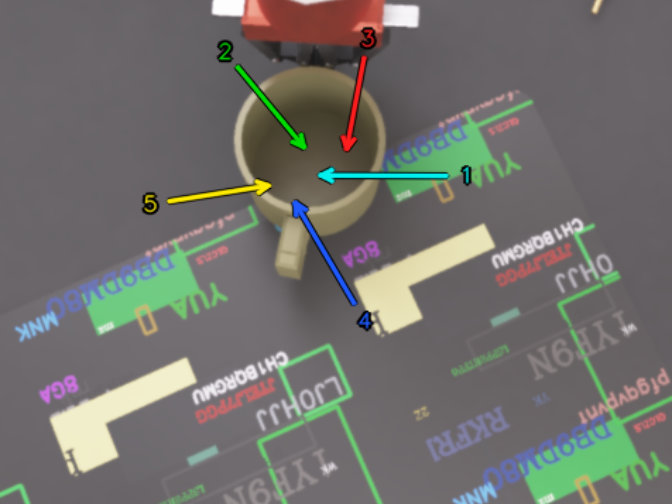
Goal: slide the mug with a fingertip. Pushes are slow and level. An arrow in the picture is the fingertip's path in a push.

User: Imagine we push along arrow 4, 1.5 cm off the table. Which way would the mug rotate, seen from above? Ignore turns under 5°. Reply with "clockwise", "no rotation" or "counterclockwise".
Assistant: clockwise
